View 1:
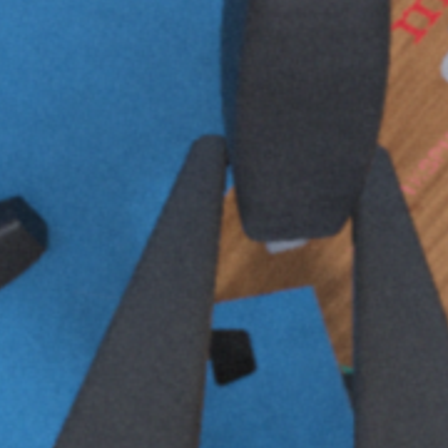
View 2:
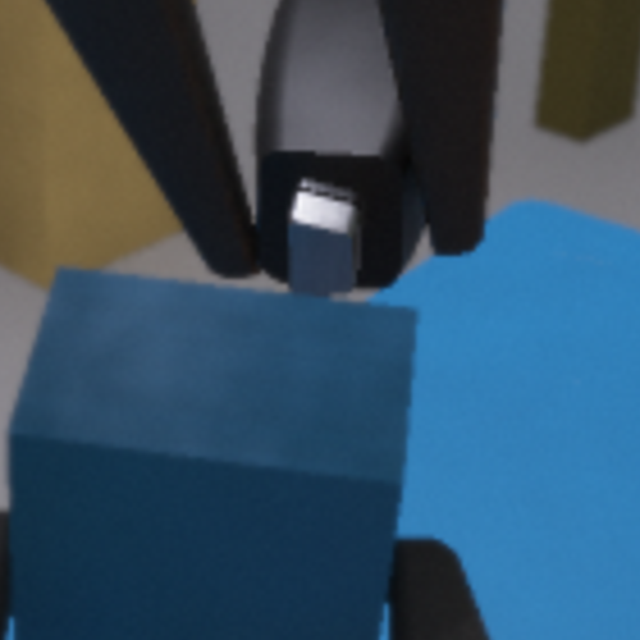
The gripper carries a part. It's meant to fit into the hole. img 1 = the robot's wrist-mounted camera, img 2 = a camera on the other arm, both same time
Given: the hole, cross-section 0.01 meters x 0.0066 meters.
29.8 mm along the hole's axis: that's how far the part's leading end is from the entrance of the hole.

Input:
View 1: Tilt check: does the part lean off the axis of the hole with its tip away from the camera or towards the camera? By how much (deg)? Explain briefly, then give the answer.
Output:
Tip at [284, 225]
30 mm back along its center line: [299, 70]
If it were straight, that would be at [291, 73]
The difference has a component of 4.1 px away from the camera
At about 5.48 px/mm, that's 4.1 / 5.48 = 0.7 mm
Its rear end leans asin(0.7 / 30) = 1° that way, so its tip points towards the camera
Answer: Towards, 1°

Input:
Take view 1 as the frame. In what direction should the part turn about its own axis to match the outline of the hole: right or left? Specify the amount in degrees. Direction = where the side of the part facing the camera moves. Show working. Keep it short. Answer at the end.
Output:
Across its tip, its midline runs from [263, 227] to [304, 224]
Matched to the hole, that would run from [263, 228] to [304, 222]
So it's rolled about 5° left
Answer: Right, 5°

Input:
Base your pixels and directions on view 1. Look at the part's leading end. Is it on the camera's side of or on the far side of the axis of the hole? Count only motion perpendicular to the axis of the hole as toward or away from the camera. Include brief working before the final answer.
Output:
View 1: tip at [284, 225], hole at [231, 354]
View 2: tip at [320, 262], hole at [194, 470]
Let g be the gap along the axis, d the offset away from view 1's camera, and s the offset to the right in view 1
s ≈ 7.6 mm
In view 1 it looks 17.4 mm out along the axis: 0.53 g + 0.85 d - 0.03 s = 17.4
In view 2 it looks 21.5 mm out along the axis: 0.71 g - 0.66 d + 0.24 s = 21.5
Solving: g = 29.7 mm, d = 2.2 mm
Answer: Far side

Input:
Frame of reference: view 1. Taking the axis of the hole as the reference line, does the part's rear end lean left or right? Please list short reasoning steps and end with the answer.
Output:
Tip at [284, 225]
30 mm back along its center line: [299, 70]
If it were straight, that would be at [291, 73]
The difference has a component of 8.5 px right
At about 7.98 px/mm, that's 8.5 / 7.98 = 1.1 mm
Its rear end leans asin(1.1 / 30) = 2° that way, so its tip points left
Answer: Right

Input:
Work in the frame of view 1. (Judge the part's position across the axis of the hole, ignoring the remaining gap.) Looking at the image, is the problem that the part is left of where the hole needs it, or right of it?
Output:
It's right of it.

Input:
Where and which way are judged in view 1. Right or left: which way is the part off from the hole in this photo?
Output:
It's off to the right.
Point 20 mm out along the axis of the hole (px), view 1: [231, 279]
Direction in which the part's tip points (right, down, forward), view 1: [-0.06, 0.77, 0.63]
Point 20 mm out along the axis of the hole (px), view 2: [225, 316]
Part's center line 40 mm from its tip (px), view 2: [368, 43]
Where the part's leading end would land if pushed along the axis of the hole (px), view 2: [288, 485]
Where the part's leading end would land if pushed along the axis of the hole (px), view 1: [278, 342]
